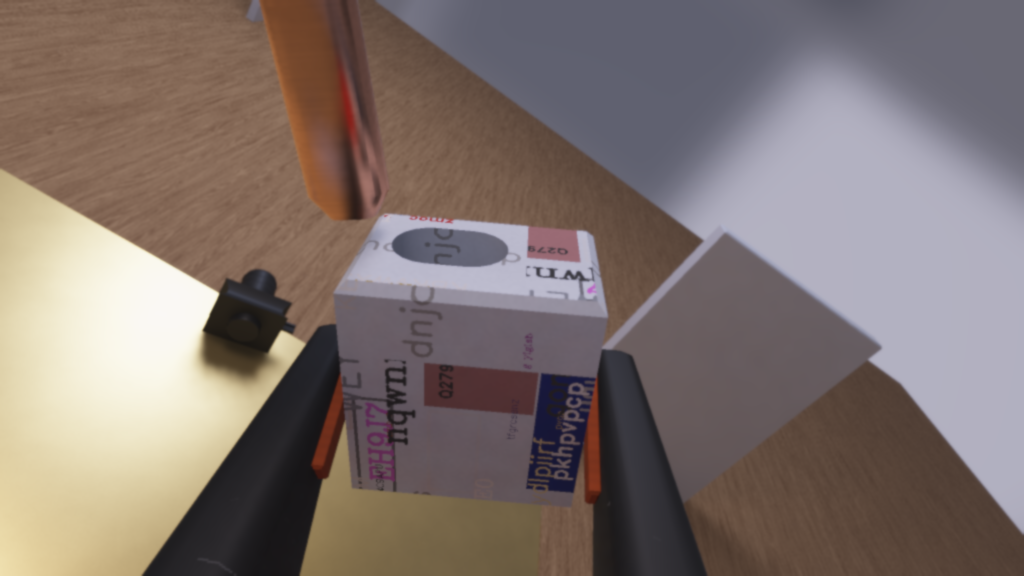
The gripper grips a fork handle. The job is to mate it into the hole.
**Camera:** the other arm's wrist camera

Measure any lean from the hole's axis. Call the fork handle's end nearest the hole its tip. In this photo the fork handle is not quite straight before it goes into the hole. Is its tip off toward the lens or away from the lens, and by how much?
Toward the lens, 1.6°
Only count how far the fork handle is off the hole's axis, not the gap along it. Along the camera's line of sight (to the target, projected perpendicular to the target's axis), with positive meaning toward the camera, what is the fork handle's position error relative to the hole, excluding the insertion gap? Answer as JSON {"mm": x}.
{"mm": -7.7}
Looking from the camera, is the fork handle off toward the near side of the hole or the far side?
Far side
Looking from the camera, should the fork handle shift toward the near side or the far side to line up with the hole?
Near side
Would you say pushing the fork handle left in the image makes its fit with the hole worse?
Yes
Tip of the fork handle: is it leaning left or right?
Right.
